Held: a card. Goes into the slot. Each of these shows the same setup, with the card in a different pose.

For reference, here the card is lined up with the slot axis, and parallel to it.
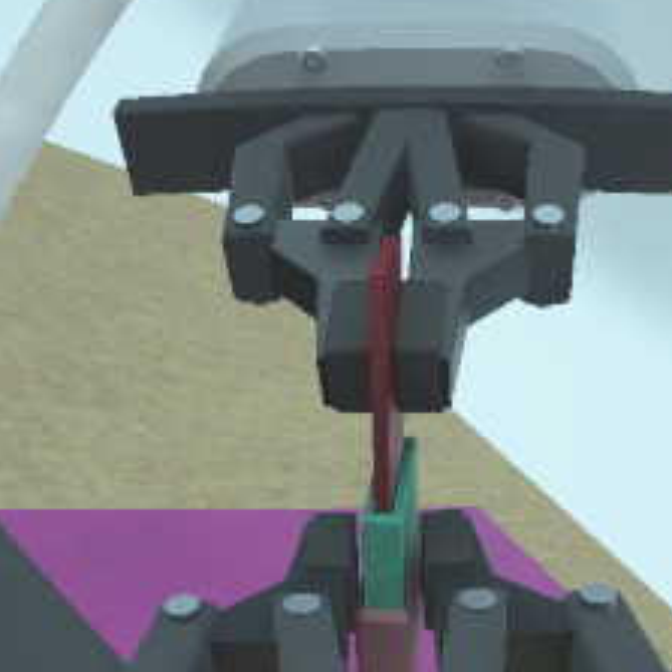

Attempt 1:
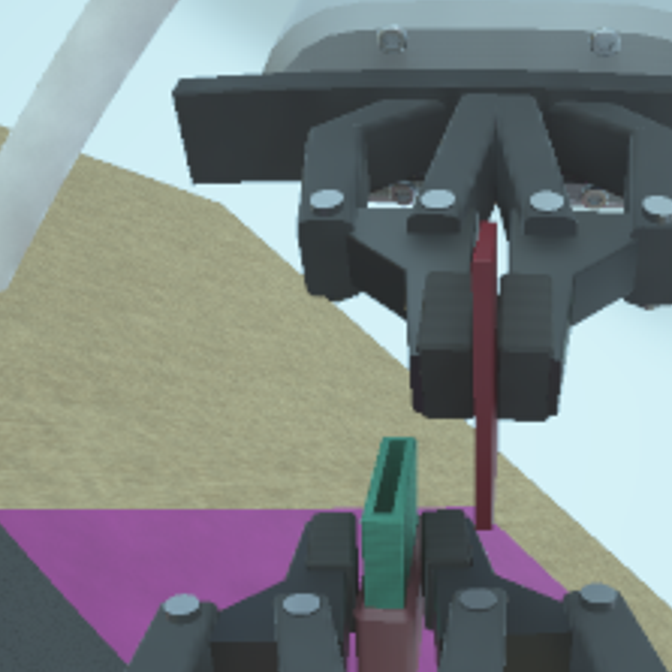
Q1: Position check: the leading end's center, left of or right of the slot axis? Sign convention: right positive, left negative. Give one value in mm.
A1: 13.1
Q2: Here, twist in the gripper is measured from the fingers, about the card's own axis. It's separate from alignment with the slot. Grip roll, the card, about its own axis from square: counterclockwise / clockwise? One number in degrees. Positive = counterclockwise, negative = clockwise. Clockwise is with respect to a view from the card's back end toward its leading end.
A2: 0.0
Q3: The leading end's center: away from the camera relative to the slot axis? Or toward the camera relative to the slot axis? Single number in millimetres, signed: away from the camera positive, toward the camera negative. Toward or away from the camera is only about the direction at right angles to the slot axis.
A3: -12.8
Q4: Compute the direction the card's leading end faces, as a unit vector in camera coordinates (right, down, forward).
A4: [0.03, 0.92, 0.39]

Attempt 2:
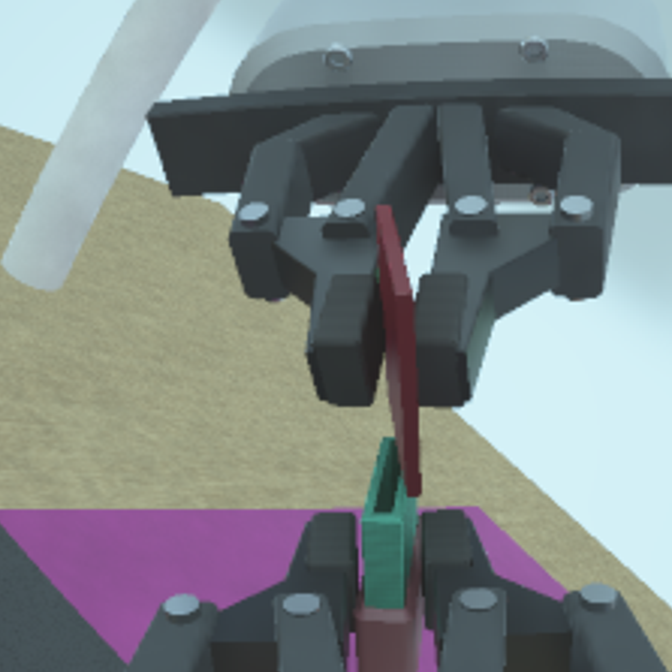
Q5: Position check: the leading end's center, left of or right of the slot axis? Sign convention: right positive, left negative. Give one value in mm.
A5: 1.9
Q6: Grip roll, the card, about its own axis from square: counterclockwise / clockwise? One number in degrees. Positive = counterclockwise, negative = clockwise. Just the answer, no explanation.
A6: 16.3
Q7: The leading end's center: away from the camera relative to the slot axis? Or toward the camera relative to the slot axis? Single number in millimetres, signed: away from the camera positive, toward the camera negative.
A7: 3.5
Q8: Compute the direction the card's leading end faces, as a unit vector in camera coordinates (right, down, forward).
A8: [0.03, 0.77, 0.64]

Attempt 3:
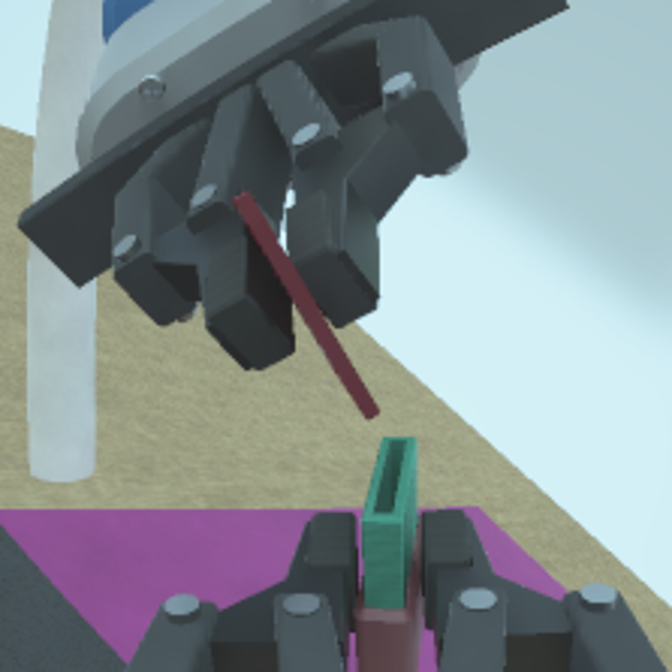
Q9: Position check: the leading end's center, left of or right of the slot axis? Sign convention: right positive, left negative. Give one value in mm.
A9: -4.0
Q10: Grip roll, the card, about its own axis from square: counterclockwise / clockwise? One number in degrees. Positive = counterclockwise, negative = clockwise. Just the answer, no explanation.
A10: 18.0
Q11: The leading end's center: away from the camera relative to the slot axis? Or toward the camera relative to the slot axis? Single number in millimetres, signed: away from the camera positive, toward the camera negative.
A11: -0.7
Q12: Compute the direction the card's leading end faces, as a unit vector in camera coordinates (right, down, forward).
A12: [0.48, 0.82, 0.32]
